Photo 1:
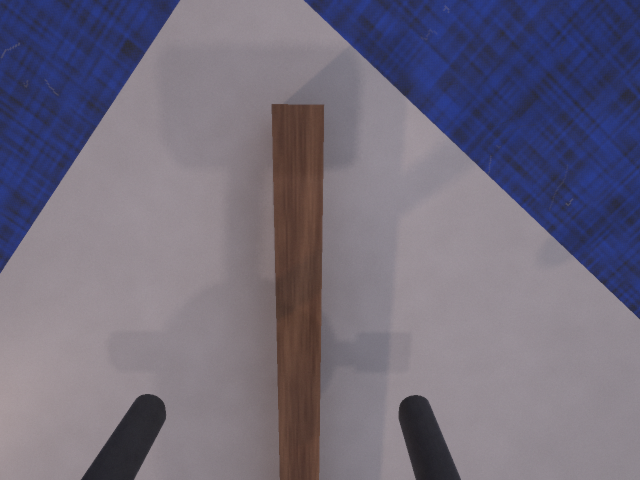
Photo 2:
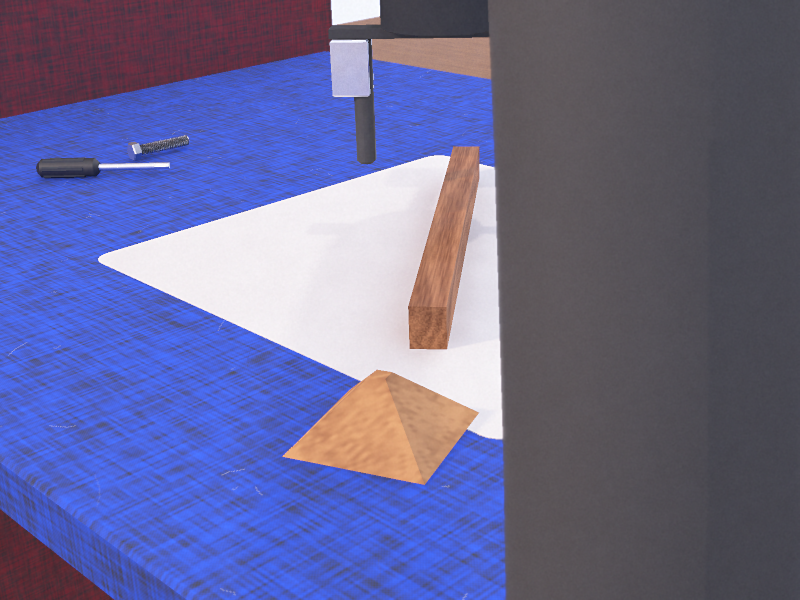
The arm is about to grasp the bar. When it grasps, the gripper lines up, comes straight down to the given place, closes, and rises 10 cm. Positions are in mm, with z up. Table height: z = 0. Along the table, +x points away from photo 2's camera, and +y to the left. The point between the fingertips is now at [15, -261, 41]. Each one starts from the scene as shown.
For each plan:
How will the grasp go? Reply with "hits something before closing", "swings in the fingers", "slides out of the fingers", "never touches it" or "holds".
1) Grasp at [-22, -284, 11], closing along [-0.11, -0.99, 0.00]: holds
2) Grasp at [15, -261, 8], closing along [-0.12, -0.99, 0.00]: holds
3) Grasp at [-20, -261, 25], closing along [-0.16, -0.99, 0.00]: never touches it
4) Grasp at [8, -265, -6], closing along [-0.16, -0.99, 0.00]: hits something before closing
